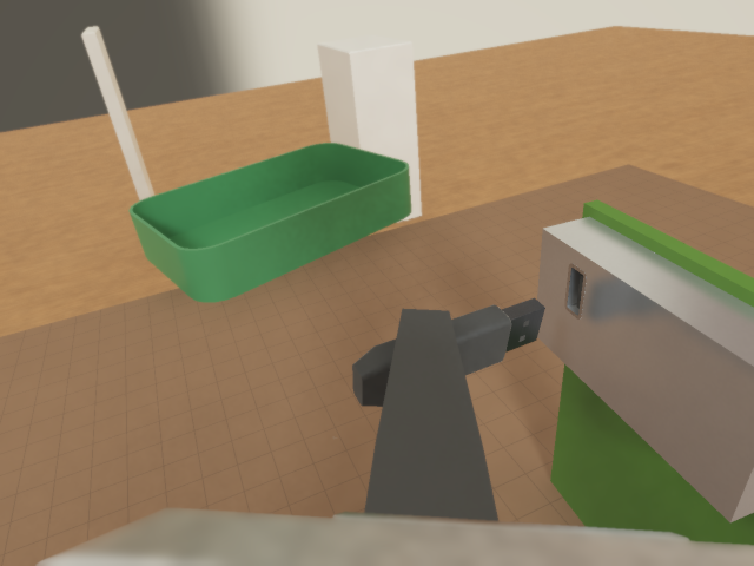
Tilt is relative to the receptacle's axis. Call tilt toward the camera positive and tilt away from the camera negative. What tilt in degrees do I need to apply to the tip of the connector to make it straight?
+7°

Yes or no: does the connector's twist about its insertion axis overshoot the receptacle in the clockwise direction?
Yes

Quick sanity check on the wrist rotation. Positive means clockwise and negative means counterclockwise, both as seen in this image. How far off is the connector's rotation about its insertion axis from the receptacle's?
9°

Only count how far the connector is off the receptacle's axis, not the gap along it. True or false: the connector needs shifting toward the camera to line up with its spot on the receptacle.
True

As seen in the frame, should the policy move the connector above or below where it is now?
Above

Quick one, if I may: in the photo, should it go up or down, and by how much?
Up, 4 mm

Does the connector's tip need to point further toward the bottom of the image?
Yes

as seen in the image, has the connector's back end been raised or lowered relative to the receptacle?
it's been lowered.

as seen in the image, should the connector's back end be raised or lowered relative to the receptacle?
it should be raised.
